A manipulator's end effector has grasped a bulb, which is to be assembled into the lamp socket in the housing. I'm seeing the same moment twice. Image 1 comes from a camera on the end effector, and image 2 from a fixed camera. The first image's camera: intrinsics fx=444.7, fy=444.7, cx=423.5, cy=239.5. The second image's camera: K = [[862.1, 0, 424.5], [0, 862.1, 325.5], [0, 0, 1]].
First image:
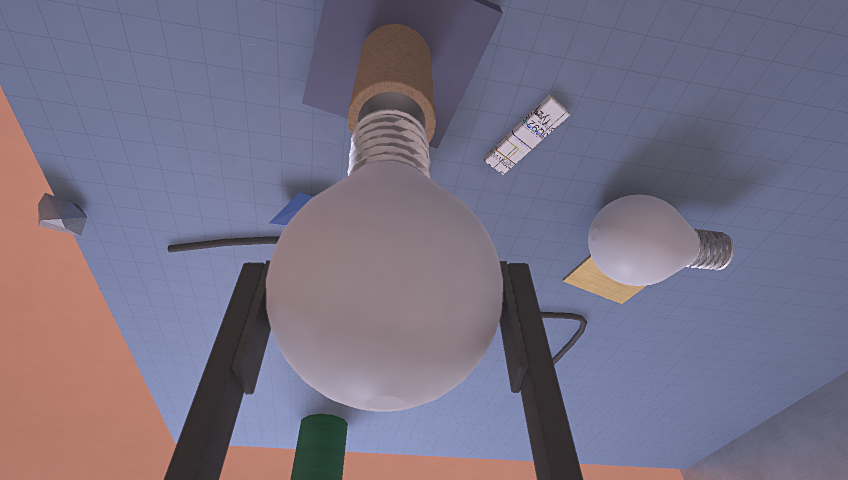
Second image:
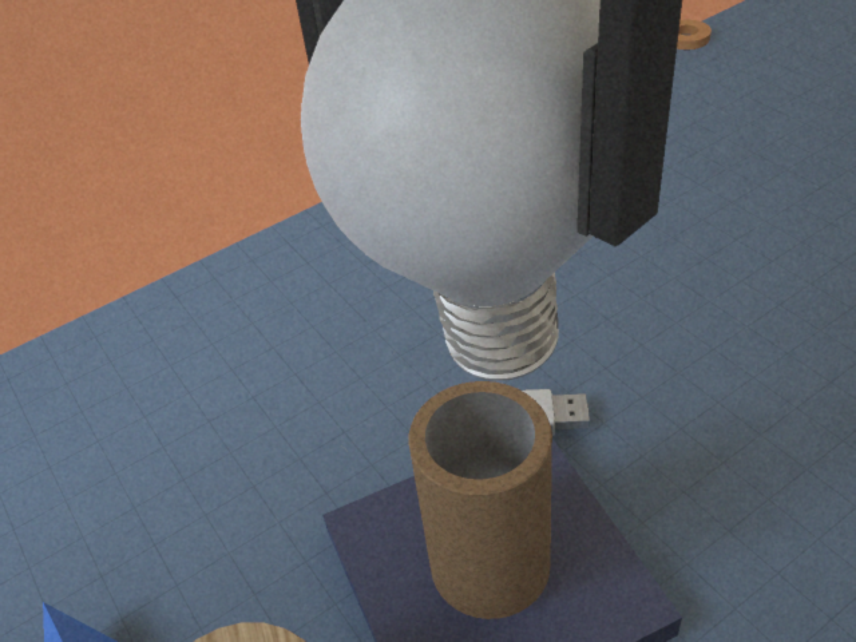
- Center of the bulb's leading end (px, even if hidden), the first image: (390, 139)
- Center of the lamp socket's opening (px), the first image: (391, 123)
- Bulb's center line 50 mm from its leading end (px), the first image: (387, 258)
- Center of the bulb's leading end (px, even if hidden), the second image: (502, 337)
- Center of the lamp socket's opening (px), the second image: (479, 433)
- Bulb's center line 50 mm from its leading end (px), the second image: (476, 166)
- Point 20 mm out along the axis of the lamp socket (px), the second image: (475, 378)
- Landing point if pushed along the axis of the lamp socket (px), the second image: (506, 412)
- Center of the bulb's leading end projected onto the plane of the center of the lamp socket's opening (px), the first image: (392, 102)
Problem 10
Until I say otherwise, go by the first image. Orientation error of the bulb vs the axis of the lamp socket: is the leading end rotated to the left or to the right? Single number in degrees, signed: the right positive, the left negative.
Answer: -1.6
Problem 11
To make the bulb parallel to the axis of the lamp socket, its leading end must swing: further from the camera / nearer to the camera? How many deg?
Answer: Further, 6.6°
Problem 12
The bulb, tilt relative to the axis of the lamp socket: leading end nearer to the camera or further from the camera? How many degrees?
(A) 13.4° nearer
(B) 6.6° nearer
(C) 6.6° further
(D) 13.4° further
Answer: B
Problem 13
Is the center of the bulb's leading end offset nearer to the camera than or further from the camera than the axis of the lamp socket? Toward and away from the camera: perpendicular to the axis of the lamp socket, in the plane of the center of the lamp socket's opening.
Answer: Nearer
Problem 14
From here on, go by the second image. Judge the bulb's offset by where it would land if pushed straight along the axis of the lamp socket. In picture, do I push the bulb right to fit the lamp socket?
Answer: No
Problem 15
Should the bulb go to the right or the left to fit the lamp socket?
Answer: It should go to the left.
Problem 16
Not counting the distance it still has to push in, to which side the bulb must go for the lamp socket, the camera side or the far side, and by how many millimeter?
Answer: To the camera side, 6.0 mm.
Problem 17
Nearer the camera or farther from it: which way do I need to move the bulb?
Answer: Nearer the camera.
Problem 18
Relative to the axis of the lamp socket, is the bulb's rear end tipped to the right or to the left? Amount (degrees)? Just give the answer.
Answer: Left, 4.0°
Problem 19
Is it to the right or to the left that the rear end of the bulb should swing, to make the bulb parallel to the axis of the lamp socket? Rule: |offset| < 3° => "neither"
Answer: Right
